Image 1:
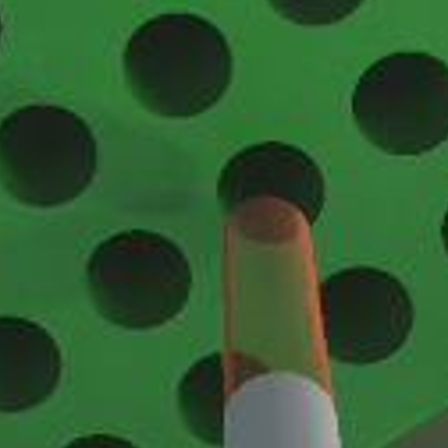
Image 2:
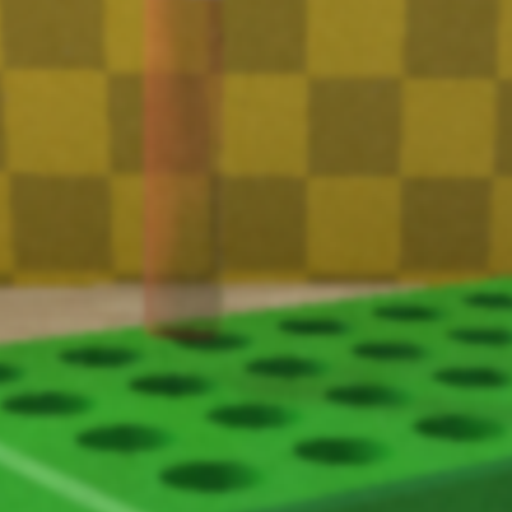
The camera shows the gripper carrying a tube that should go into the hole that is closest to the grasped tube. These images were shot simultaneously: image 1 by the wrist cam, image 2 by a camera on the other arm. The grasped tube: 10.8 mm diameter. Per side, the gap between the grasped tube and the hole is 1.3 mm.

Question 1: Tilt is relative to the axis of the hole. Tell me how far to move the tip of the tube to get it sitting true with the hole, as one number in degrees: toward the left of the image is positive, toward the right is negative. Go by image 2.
-2°
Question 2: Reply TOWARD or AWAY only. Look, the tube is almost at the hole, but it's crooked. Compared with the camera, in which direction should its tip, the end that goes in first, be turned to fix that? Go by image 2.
AWAY
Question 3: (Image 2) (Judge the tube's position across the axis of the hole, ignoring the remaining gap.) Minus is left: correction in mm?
-1.3 mm
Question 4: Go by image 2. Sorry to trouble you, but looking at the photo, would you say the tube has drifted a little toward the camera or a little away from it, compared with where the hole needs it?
away
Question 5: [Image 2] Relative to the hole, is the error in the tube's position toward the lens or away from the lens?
Away from the lens
